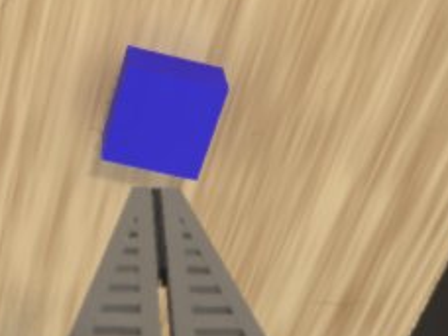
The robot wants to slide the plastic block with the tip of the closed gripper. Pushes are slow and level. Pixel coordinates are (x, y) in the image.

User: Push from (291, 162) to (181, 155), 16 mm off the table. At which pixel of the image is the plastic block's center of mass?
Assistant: (162, 113)

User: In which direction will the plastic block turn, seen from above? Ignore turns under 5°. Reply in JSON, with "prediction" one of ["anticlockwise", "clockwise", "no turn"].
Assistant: {"prediction": "clockwise"}
